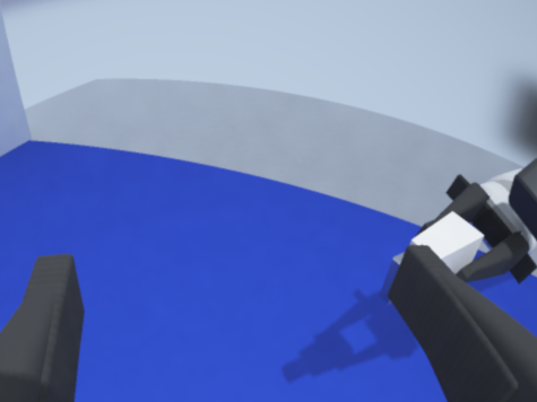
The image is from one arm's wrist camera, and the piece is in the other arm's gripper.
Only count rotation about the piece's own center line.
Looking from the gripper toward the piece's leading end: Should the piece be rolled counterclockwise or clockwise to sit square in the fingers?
Counterclockwise
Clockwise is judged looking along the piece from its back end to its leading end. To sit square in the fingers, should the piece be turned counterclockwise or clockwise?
Counterclockwise
